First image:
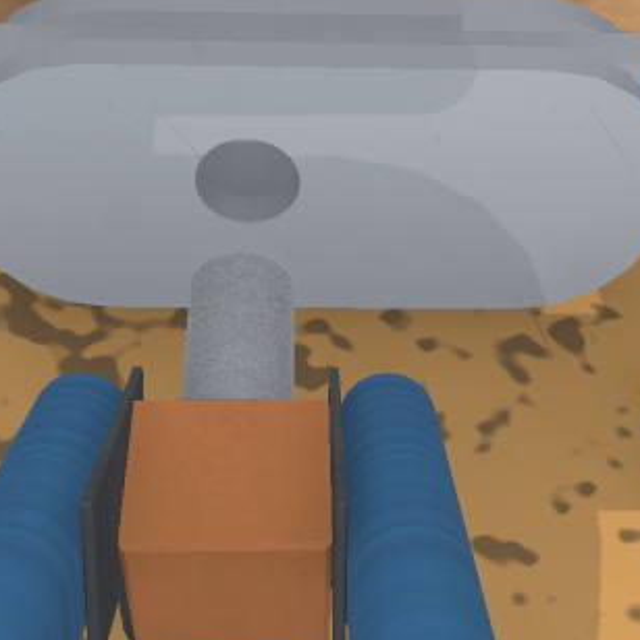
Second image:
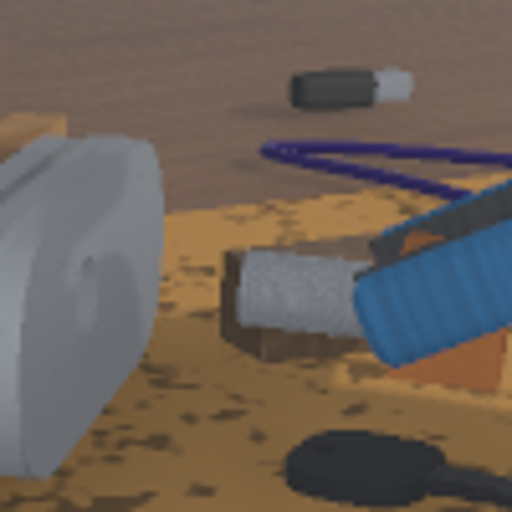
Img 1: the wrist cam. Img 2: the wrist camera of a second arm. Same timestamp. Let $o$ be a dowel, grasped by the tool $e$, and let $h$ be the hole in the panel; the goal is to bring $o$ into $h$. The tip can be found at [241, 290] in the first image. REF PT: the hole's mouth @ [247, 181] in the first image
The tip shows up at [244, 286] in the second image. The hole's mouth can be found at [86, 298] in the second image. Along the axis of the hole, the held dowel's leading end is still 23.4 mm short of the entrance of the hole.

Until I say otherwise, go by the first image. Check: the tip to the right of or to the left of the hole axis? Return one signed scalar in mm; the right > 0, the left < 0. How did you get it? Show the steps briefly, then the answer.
Tip at [241, 290], hole at [247, 181]
Gap along the axis ≈ 23.4 mm
Pushed straight in, it lands at [249, 159]
Its miss has a component of 0.5 px to the right
Scale that way ≈ 8.47 px/mm
Offset = 0.5 / 8.47 = 0.1 mm
So: 0.1
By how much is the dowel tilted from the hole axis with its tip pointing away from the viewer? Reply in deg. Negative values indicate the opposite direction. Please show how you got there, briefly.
If it were straight, the dowel would be seen about 42° from end-on
It's seen about 45° from end-on
Its tail end leans 45 - 42 = 3° away from the viewer, so its tip points toward the viewer
So: -3
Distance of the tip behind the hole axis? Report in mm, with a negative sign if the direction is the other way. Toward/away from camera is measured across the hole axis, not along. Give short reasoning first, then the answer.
The first image: tip at [241, 290], hole at [247, 181]
The second image: tip at [244, 286], hole at [86, 298]
Let g be the gap along the axis, d the offset away from the first image's camera, and s the offset to the right in the first image
s ≈ 0.1 mm
In the first image it looks 11.4 mm out along the axis: 0.6 g + 0.8 d = 11.4
In the second image it looks 22.6 mm out along the axis: 0.97 g + 0.05 d + 0.24 s = 22.6
Solving: g = 23.4 mm, d = -3.3 mm
So: -3.3
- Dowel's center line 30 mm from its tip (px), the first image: [232, 527]
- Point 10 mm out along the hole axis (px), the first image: [244, 234]
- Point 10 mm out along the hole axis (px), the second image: [153, 302]
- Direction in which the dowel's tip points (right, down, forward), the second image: [-0.98, -0.12, 0.15]
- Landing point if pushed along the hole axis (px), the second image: [87, 275]
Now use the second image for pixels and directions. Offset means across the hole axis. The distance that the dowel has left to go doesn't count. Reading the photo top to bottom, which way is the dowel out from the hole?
Toward the top
